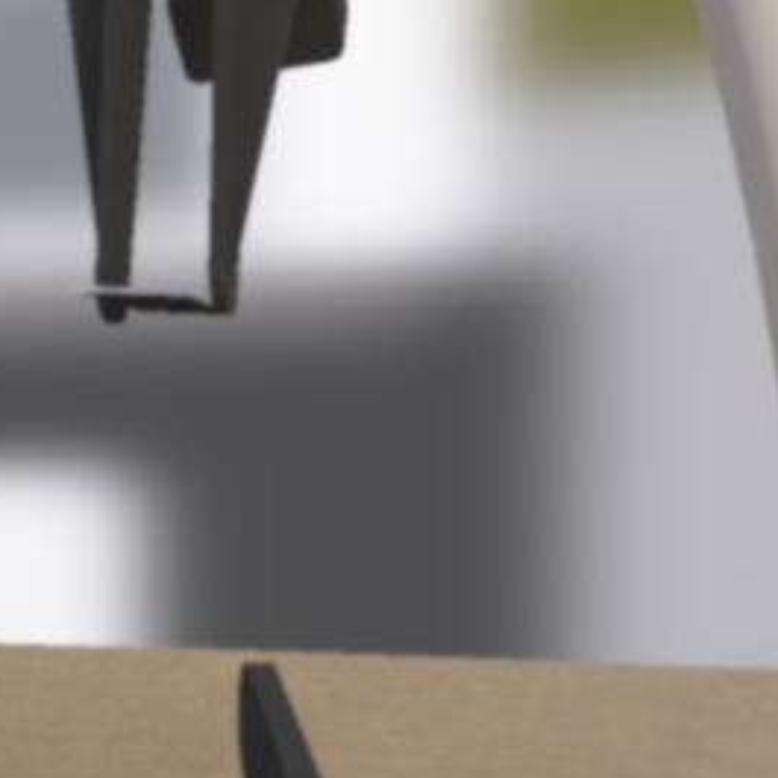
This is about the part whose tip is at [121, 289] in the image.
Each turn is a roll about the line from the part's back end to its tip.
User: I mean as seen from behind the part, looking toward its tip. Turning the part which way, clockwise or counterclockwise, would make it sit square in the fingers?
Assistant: clockwise
